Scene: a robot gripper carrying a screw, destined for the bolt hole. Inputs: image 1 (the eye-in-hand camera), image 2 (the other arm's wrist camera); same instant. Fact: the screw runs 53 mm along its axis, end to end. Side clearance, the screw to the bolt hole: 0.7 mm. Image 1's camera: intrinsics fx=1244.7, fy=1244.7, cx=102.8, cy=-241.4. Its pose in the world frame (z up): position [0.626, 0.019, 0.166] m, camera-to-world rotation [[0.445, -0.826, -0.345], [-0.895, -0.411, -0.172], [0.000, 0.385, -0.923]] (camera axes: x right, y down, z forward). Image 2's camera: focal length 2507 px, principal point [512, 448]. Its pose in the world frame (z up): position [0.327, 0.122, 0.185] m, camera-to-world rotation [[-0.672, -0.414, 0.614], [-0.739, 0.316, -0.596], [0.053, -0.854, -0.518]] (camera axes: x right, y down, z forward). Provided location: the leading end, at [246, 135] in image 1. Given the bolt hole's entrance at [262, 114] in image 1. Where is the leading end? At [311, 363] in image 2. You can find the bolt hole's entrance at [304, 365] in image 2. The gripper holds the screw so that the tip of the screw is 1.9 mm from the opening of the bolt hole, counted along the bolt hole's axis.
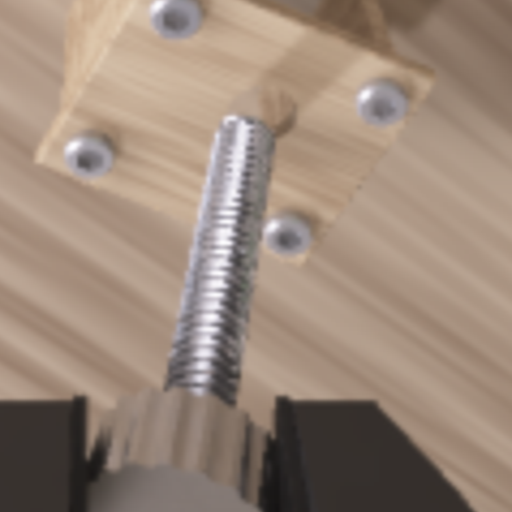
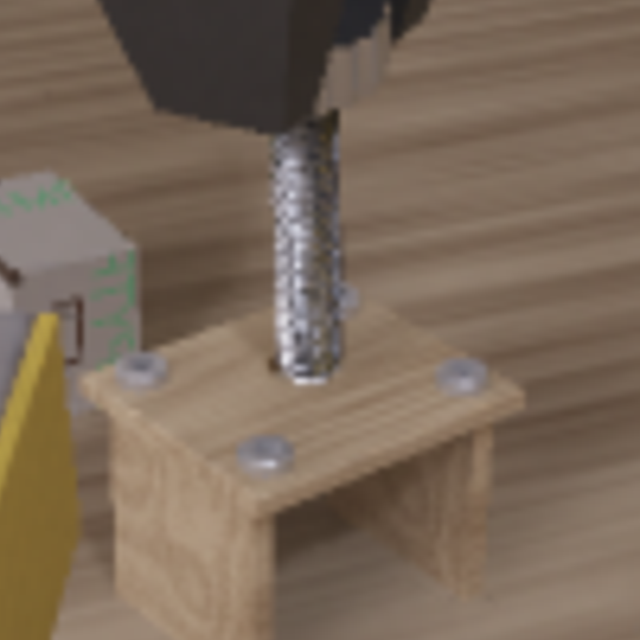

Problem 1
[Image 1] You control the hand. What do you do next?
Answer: Tilt the screw's back end 14 degrees to the right, pivoting on its leading end. Move the screw 3 mm to the right and 2 mm nearer to the camera. Then guide it straight in.
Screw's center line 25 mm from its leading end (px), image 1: [219, 289]
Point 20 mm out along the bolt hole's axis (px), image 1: [282, 224]
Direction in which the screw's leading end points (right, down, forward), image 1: [0.23, -0.44, 0.87]
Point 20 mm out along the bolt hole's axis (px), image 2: [306, 220]
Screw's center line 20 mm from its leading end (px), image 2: [307, 238]
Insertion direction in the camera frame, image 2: [-0.05, 0.85, 0.52]
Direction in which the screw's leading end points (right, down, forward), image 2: [-0.04, 0.71, 0.71]
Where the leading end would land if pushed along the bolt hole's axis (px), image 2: [311, 376]
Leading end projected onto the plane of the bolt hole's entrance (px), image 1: [245, 126]
